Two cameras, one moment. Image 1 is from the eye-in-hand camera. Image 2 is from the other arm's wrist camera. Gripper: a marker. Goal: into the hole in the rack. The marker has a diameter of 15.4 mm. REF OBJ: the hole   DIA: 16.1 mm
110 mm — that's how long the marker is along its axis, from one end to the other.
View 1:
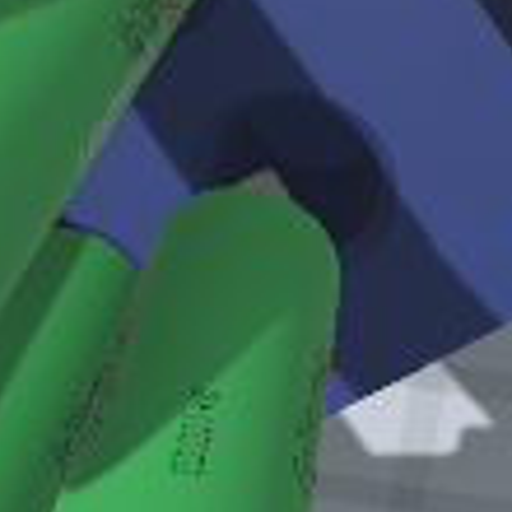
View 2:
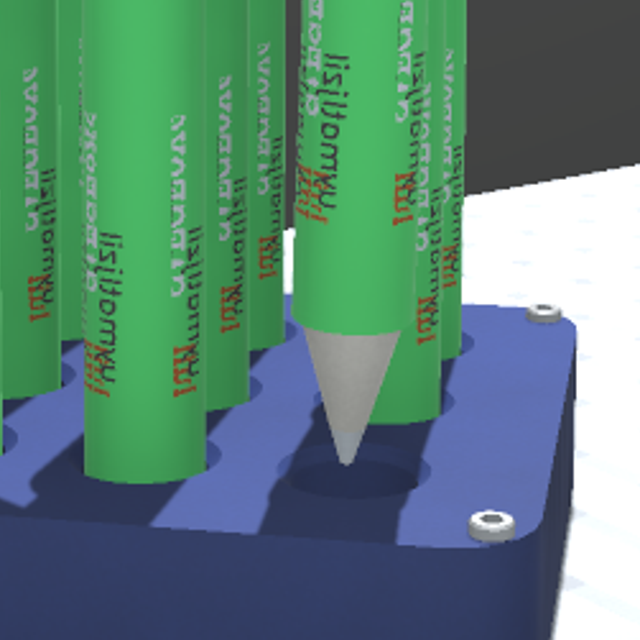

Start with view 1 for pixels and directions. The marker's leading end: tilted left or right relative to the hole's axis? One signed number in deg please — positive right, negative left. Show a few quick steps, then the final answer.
Leading end at x=267, y=177
50 mm back along its center line: x=193, y=481
If it were straight, that would be at x=160, y=478
The difference has a component of 32.4 px right
At about 15.84 px/mm, that's 32.4 / 15.84 = 2.0 mm
Its back end leans asin(2.0 / 50) = 2° that way, so its leading end points left
So: -2

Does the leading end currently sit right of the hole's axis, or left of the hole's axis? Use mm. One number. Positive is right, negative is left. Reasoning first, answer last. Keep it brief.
Leading end at x=267, y=177, hole at x=292, y=187
Gap along the axis ≈ 0.2 mm
Pushed straight in, it lands at x=267, y=176
Its miss has a component of 26.8 px left
Scale that way ≈ 10.99 px/mm
Offset = 26.8 / 10.99 = 2.4 mm
So: -2.4
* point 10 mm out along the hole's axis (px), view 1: x=277, y=233
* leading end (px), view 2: x=346, y=461
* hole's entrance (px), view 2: x=353, y=469
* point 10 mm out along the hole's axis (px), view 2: x=354, y=392
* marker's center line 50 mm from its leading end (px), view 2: x=362, y=72
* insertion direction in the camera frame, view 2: [-0.01, 0.99, 0.14]
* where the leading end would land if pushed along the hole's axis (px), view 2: x=346, y=463

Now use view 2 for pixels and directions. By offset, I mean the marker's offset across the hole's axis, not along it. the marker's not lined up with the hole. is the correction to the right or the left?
to the right

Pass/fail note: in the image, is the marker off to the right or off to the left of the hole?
Off to the left
